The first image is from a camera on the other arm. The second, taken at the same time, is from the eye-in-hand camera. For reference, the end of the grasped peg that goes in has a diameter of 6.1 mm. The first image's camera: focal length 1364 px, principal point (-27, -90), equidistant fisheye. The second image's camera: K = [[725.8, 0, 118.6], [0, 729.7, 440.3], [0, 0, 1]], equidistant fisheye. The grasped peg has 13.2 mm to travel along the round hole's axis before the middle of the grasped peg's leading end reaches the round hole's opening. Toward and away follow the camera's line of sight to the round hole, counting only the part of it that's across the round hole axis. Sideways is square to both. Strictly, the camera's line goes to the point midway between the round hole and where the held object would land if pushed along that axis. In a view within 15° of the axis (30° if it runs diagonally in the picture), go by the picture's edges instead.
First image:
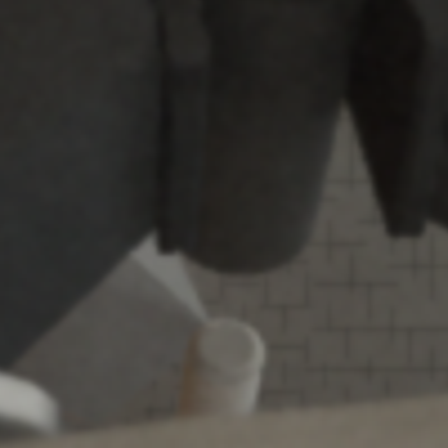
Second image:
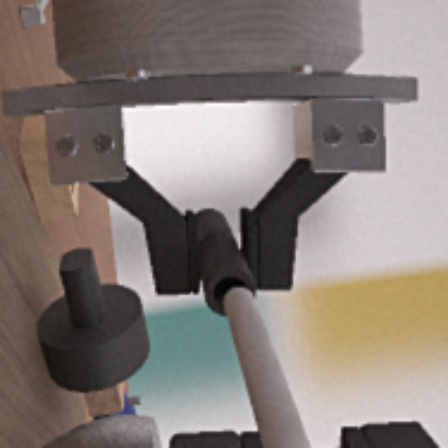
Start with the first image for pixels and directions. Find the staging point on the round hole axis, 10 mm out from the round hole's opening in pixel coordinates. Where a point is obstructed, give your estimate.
(224, 290)
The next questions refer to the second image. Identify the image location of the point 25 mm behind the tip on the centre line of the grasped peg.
(256, 353)
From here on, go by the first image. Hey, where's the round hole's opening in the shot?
(237, 213)
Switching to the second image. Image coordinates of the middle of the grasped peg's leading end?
(238, 300)
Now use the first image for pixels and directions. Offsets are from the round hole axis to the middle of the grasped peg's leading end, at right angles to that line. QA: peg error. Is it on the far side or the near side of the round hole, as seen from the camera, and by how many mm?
Near side, 3.0 mm
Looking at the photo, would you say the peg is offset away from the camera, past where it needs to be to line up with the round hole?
No
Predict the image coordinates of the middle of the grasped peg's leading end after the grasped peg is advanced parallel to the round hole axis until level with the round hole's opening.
(244, 248)
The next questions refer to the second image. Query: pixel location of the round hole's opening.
(230, 293)
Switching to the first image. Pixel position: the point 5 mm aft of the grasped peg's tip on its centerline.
(220, 378)
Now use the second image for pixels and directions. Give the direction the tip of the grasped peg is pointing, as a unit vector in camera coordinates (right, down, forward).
[0.03, -0.52, 0.86]
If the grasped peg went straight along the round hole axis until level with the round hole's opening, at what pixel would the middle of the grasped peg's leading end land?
(230, 279)
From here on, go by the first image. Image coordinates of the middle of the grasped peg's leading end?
(227, 346)
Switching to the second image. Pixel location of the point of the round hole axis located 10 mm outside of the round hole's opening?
(235, 309)
